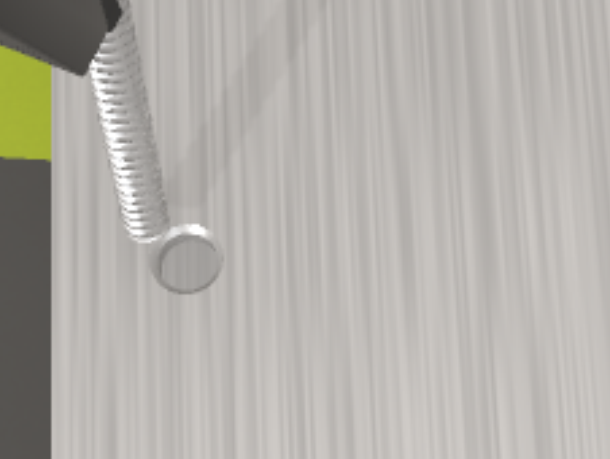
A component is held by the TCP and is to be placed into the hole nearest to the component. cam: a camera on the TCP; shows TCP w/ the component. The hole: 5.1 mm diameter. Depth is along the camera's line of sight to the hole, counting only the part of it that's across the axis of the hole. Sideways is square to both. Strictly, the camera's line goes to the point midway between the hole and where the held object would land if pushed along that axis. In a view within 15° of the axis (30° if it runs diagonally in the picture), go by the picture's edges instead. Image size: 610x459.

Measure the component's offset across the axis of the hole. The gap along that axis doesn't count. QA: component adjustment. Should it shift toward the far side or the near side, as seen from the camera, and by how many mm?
Near side, 3.1 mm
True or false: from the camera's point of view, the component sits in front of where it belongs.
False
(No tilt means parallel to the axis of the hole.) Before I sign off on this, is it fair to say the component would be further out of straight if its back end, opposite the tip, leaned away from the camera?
Yes
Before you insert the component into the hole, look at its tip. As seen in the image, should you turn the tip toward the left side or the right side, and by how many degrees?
The right side, 11 degrees
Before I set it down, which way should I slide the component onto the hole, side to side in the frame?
Right
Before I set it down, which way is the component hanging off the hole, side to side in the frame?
Left
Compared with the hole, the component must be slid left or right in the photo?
Right
